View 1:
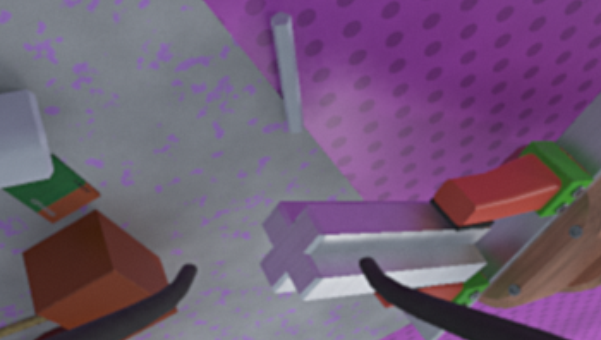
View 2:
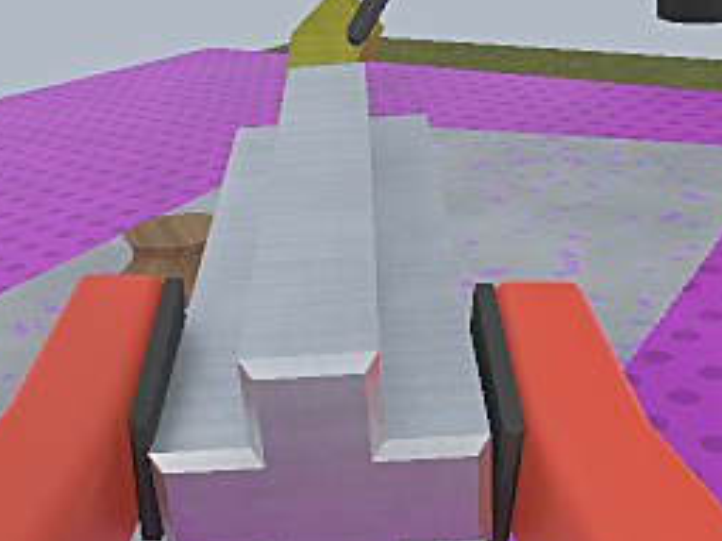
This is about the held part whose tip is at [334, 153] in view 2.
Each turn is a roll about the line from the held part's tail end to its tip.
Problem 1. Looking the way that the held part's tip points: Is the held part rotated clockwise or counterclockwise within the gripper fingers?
Counterclockwise
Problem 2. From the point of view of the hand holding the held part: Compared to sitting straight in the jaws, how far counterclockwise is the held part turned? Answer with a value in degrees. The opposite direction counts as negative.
+6
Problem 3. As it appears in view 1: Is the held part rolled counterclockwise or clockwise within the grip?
Clockwise
